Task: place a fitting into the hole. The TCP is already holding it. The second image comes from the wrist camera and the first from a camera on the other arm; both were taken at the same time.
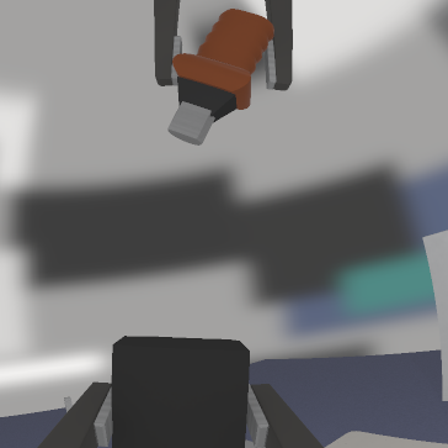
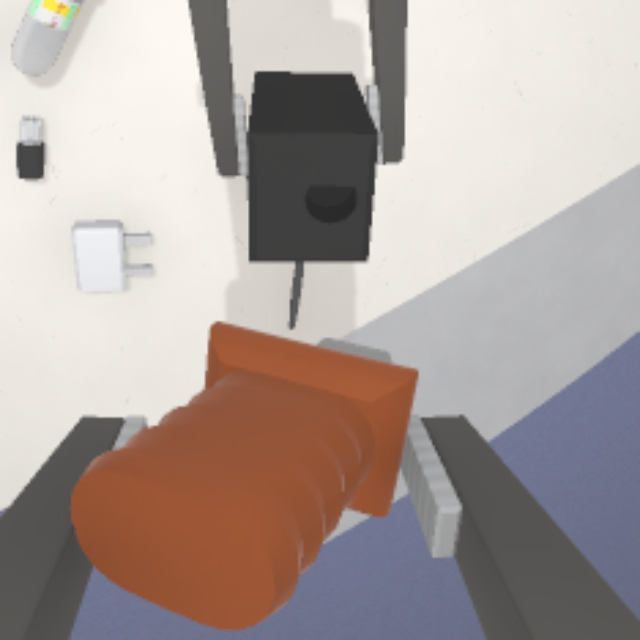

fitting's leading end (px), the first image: (184, 137)
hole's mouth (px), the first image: (168, 337)
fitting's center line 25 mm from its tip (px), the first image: (216, 77)
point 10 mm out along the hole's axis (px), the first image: (170, 301)
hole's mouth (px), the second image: (331, 199)
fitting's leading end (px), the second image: (354, 364)
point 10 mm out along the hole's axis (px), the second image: (334, 219)
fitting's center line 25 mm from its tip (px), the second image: (295, 425)
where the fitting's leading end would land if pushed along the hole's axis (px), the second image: (326, 189)
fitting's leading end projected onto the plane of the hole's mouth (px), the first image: (172, 337)
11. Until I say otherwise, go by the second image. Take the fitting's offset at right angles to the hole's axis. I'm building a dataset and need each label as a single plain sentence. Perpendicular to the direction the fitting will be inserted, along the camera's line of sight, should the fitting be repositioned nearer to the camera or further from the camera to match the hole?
It should be repositioned further from the camera.
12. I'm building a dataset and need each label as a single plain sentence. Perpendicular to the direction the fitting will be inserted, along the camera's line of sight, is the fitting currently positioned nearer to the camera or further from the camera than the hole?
It is positioned nearer to the camera.
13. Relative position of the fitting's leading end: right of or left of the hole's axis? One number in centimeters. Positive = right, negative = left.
-0.08
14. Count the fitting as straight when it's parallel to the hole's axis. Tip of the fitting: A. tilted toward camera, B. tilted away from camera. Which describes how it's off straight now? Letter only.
B
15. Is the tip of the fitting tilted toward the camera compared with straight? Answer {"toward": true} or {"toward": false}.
{"toward": false}
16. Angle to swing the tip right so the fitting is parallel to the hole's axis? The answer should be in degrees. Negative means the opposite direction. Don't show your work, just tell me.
-19
